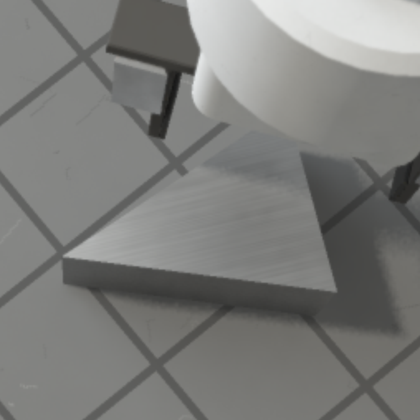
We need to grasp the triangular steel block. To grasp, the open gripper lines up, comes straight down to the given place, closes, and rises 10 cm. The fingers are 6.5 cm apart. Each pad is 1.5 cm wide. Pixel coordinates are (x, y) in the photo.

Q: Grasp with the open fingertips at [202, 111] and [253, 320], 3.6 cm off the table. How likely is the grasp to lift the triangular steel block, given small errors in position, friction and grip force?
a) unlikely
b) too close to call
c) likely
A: b
